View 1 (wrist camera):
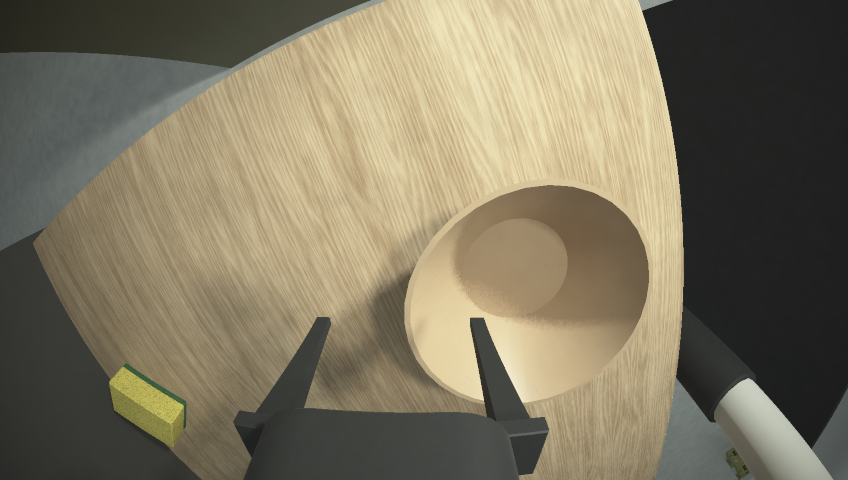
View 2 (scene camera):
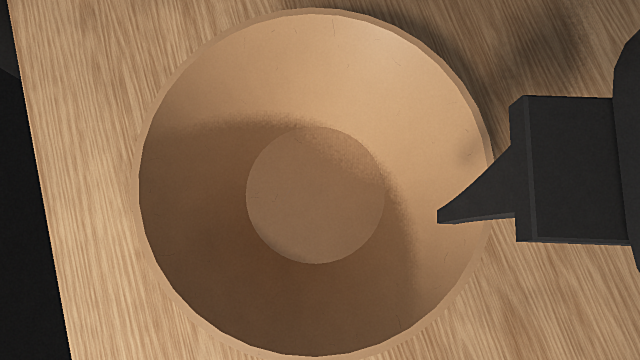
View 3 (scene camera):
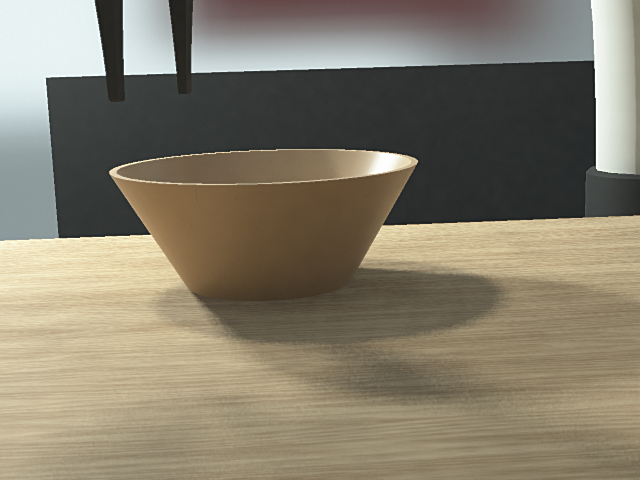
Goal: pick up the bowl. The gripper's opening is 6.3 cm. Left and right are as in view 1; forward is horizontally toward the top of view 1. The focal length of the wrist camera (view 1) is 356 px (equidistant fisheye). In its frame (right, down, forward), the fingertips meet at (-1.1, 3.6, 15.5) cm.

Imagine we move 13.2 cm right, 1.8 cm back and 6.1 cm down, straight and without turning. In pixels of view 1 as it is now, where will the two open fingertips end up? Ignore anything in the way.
(561, 288) and (638, 284)

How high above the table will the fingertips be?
4.1 cm

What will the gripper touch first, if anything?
The bowl
